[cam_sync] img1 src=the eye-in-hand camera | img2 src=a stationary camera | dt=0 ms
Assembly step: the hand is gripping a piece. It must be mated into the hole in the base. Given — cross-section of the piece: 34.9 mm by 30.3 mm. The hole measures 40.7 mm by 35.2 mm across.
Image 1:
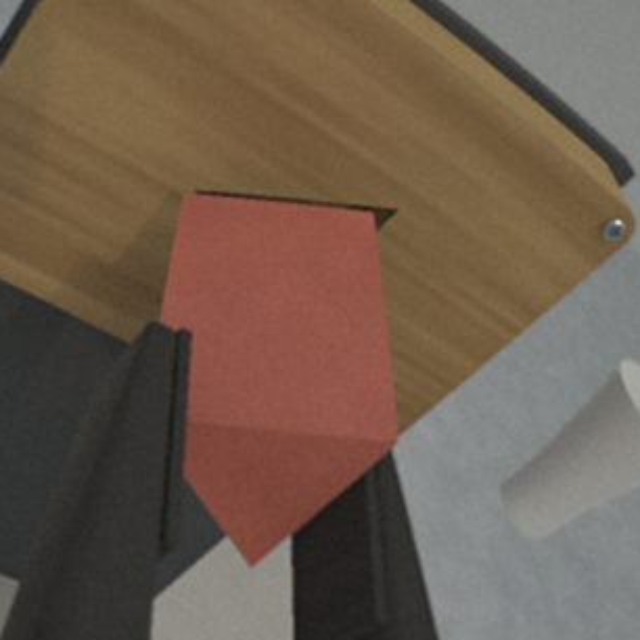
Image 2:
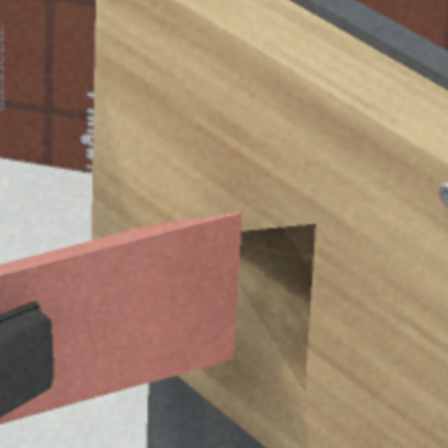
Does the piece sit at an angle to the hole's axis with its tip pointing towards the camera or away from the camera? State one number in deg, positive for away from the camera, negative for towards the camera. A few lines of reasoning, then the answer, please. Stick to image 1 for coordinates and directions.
If it were straight, the piece would be seen about 35° from end-on
It's seen about 33° from end-on
Its back end leans 35 - 33 = 2° towards the camera, so its tip points away from the camera
Final answer: +2
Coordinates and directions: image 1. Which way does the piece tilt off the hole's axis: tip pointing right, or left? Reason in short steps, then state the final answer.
Tip at (273, 247)
50 mm back along its center line: (266, 430)
If it were straight, that would be at (277, 440)
The difference has a component of 10.7 px left
At about 6.66 px/mm, that's 10.7 / 6.66 = 1.6 mm
Its back end leans asin(1.6 / 50) = 2° that way, so its tip points right
Final answer: Right
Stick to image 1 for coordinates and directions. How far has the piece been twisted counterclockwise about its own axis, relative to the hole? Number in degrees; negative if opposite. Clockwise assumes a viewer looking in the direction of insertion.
+1
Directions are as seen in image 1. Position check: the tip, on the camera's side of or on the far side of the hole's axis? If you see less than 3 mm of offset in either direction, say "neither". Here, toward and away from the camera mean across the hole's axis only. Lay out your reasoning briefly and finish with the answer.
Image 1: tip at (273, 247), hole at (290, 247)
Image 2: tip at (210, 265), hole at (274, 283)
Let g be the gap along the axis, d the offset away from image 1's camera, and s the offset to the right in image 1
s ≈ -3.3 mm
In image 1 it looks 0.0 mm out along the axis: 0.58 g + 0.82 d + 0.01 s = 0.0
In image 2 it looks 11.2 mm out along the axis: 0.84 g - 0.01 d - 0.54 s = 11.2
Solving: g = 11.1 mm, d = -7.8 mm
Final answer: Camera's side
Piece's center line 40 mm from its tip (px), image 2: (43, 309)
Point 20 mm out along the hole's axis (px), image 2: (195, 308)
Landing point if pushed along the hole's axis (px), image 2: (253, 251)
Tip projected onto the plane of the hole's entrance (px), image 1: (272, 215)
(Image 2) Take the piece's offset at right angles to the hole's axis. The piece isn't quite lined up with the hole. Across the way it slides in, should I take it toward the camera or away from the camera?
toward
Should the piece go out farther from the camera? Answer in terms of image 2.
No
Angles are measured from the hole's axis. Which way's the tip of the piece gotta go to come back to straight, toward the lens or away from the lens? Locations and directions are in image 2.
Away
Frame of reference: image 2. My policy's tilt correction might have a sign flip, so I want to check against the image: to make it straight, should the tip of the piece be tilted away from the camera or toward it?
The tip should be tilted away from the camera.
